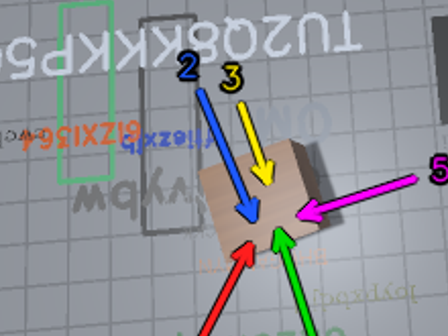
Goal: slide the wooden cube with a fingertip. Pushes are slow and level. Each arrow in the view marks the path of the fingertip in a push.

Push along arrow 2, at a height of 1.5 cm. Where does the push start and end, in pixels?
From (200, 91) to (253, 218)

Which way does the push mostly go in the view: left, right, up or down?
down

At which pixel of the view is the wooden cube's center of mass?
(268, 200)

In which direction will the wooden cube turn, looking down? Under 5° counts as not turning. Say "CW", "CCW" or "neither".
CCW
